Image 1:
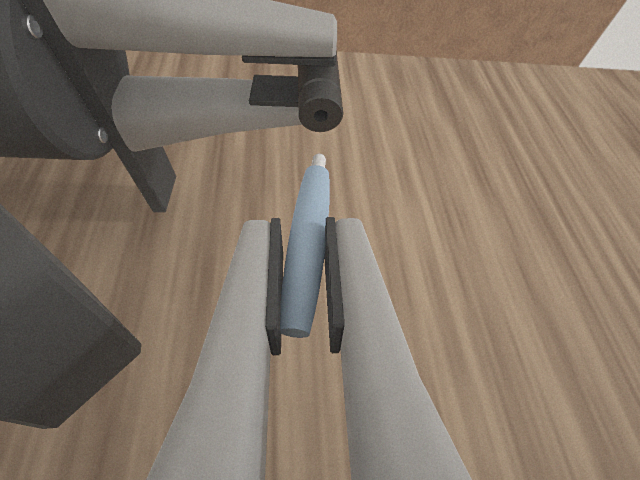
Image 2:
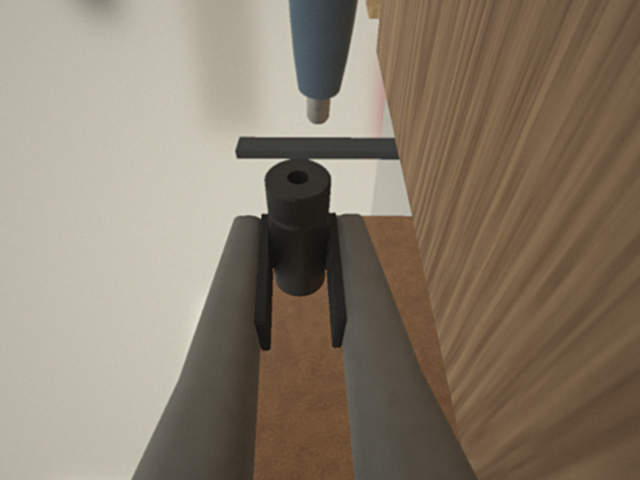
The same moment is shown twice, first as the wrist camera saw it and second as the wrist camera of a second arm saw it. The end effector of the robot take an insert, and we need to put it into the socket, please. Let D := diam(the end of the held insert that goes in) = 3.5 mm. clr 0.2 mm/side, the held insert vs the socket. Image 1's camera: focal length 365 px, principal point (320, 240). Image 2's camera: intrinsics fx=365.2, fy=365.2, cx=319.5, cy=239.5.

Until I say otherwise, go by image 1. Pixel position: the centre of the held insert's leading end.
(319, 157)

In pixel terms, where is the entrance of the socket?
(321, 116)

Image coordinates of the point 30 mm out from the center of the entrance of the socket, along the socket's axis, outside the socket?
(326, 205)

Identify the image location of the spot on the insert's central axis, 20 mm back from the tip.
(310, 220)

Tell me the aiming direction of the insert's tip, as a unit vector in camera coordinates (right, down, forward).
[0.10, -0.85, 0.51]

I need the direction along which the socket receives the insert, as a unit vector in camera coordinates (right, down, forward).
[-0.04, -0.86, 0.52]

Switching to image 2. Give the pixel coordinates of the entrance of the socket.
(298, 177)

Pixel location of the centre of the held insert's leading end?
(317, 118)

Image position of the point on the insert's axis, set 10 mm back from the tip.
(320, 55)

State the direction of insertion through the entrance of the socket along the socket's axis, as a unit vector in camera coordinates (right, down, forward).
[-0.03, 0.66, 0.75]

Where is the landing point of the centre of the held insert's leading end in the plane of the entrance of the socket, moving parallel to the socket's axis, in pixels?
(316, 180)

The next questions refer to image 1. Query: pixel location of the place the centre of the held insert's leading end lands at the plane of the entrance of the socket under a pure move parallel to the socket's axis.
(317, 125)

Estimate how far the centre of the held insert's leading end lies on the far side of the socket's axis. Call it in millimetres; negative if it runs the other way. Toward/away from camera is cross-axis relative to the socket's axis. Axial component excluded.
3.2

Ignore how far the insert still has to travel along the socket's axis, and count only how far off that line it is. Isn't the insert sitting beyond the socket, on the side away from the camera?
Yes

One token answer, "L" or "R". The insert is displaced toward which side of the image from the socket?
L

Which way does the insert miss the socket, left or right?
left

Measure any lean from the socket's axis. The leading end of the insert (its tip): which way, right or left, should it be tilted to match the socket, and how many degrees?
Left, 8°

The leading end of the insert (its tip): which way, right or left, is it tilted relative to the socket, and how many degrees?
Right, 8°

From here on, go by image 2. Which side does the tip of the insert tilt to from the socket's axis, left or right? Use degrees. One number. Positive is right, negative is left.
-1
